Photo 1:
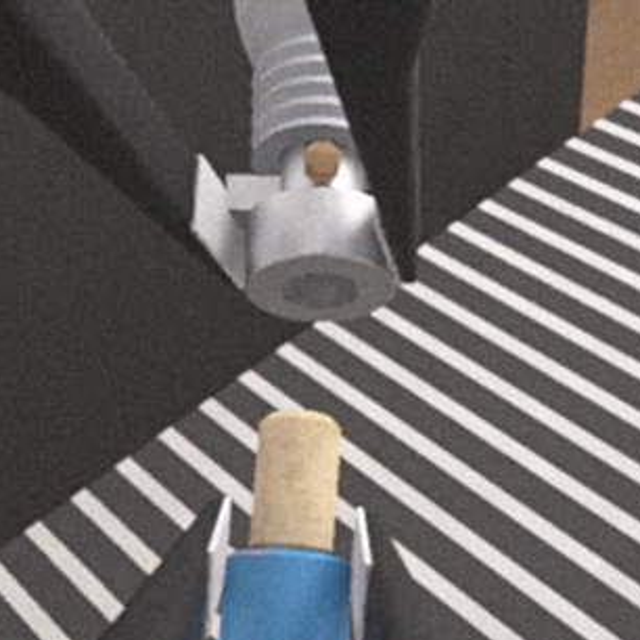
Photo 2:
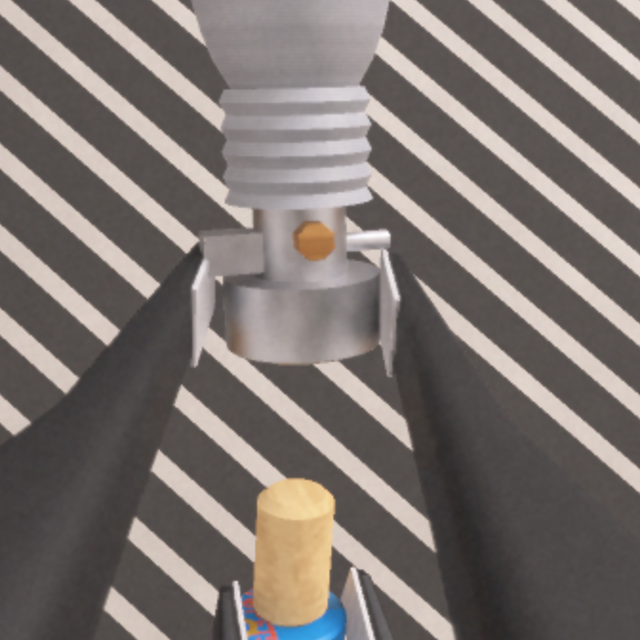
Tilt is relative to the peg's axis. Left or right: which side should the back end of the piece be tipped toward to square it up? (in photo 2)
Right

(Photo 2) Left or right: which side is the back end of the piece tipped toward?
Left

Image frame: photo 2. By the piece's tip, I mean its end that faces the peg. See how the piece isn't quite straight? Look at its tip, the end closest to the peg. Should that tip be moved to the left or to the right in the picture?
Left

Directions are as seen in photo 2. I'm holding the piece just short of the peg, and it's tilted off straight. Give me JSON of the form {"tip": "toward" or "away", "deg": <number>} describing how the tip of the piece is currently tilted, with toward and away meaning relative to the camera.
{"tip": "toward", "deg": 2}

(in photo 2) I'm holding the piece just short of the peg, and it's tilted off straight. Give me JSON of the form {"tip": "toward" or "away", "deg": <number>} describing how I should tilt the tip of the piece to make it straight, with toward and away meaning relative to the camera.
{"tip": "away", "deg": 2}

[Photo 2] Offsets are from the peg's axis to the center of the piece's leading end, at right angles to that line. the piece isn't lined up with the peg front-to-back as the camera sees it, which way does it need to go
forward, toward the camera

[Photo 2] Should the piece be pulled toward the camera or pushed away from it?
pulled
